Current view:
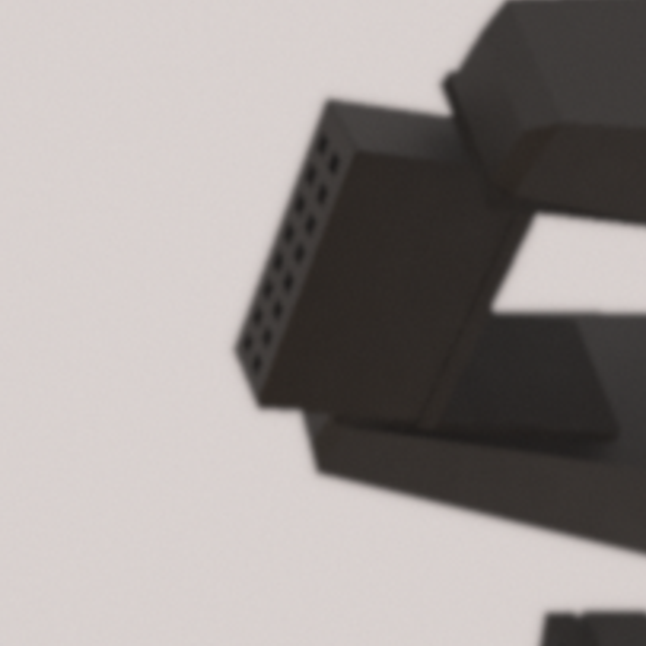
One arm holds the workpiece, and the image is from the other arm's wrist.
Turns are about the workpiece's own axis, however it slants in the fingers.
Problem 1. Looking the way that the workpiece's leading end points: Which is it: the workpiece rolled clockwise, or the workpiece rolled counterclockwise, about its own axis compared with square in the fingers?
clockwise
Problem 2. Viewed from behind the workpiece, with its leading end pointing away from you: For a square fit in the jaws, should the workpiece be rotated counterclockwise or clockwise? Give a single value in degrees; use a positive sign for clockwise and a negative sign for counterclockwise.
-14.2
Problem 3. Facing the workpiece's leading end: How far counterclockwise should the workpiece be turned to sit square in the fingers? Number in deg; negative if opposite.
-14.2
